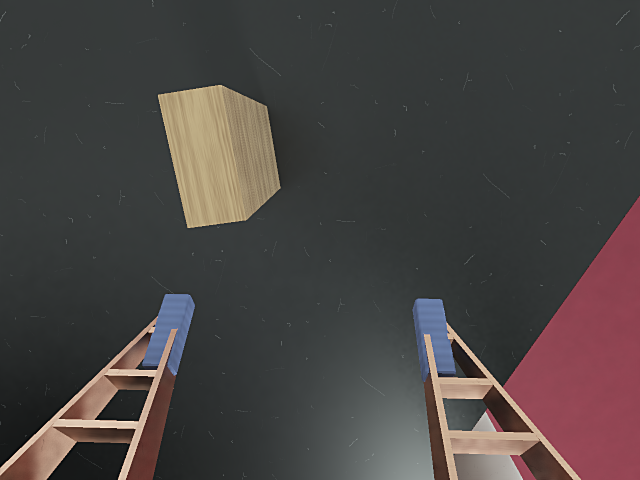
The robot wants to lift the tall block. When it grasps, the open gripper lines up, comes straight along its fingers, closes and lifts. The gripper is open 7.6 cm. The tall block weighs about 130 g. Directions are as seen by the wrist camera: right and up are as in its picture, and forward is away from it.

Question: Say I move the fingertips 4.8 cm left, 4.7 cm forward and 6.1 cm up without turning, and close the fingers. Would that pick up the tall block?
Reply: Yes

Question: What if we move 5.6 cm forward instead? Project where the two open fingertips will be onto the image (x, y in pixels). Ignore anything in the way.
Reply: (228, 283) and (387, 285)

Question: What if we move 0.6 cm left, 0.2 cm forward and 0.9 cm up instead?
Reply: (177, 272) and (393, 276)
